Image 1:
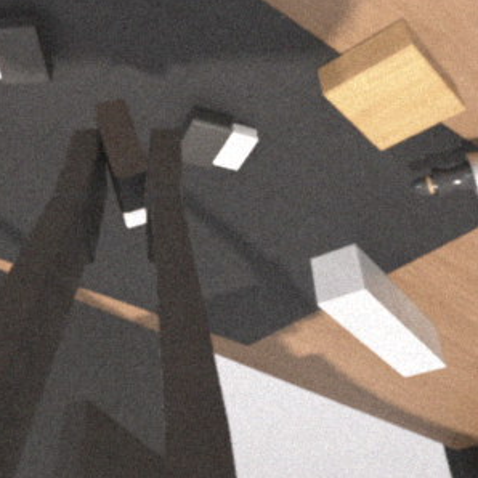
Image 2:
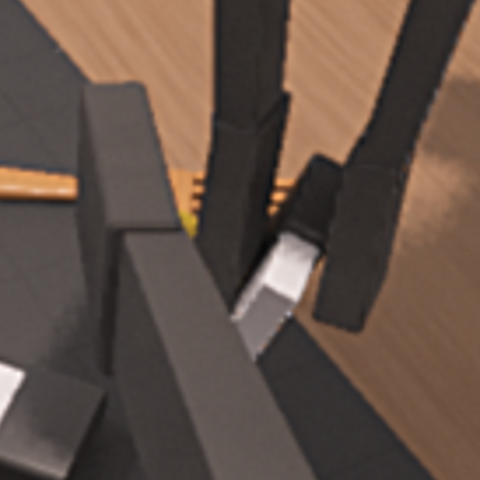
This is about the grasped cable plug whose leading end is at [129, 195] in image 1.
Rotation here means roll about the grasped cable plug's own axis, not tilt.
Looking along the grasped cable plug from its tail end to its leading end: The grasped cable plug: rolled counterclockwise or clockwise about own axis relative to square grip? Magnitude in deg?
counterclockwise, 18 deg

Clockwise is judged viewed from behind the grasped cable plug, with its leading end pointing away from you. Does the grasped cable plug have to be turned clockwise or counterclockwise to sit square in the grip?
clockwise
